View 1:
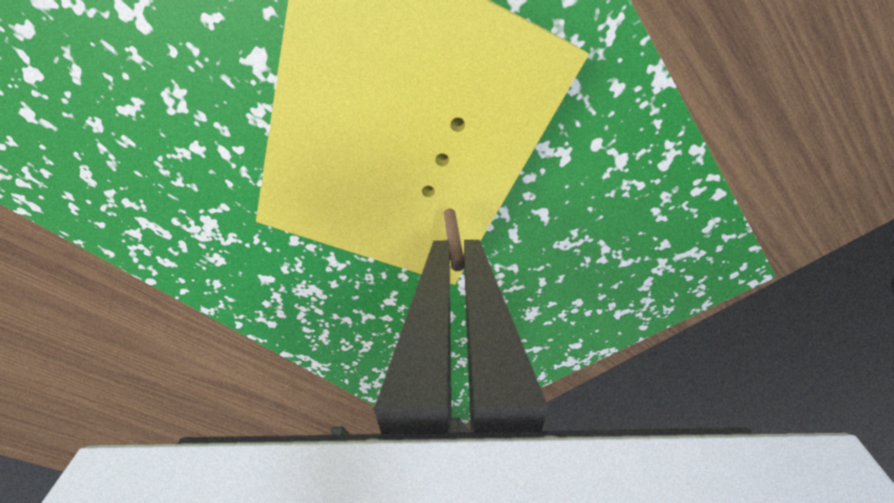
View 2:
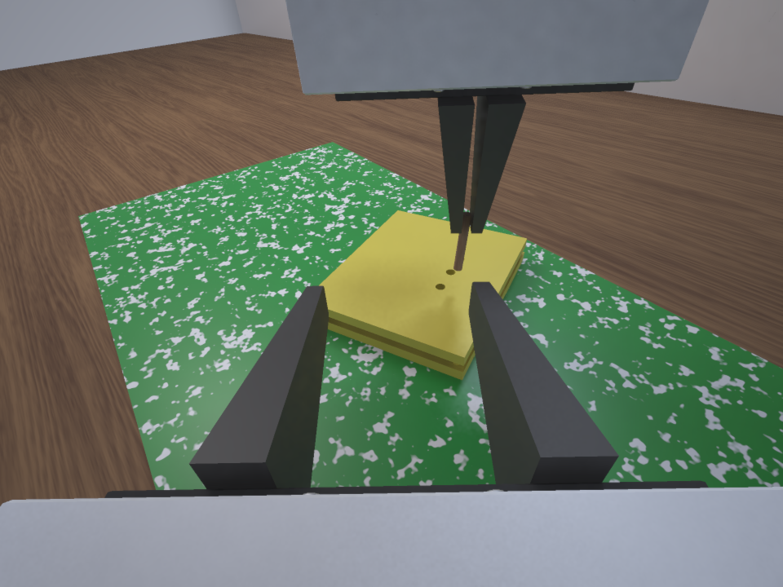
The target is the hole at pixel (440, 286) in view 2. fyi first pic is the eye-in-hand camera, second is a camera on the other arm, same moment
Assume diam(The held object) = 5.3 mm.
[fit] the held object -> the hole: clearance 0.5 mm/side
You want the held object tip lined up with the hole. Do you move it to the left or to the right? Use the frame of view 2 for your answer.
left
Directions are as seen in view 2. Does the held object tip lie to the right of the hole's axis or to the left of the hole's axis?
right
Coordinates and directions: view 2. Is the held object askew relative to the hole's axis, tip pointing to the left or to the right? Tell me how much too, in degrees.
5 deg left
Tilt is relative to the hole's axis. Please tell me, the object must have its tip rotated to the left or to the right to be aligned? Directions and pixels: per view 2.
To the right.
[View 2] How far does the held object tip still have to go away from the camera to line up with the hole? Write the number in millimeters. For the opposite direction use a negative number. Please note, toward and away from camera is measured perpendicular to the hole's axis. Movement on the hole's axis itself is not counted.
1.7
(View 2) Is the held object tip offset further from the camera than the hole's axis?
no
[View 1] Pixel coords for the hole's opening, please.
(428, 191)
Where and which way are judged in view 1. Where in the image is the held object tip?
(449, 213)
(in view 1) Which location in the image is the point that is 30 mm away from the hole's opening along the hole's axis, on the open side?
(425, 227)
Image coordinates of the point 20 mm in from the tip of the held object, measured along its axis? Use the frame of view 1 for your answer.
(453, 239)
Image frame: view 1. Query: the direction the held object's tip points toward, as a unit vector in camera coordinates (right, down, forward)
[-0.08, -0.59, 0.81]
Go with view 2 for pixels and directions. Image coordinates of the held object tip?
(457, 268)
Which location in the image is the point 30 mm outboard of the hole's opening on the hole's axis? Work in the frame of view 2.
(441, 247)
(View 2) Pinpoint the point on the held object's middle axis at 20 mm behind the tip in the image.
(462, 240)
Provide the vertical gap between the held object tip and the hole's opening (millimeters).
16.2
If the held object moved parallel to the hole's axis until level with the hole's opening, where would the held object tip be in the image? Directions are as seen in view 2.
(456, 289)
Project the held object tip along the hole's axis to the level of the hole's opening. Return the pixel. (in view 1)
(449, 195)
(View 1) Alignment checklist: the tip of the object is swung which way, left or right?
left
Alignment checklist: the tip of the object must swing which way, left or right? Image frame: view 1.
right
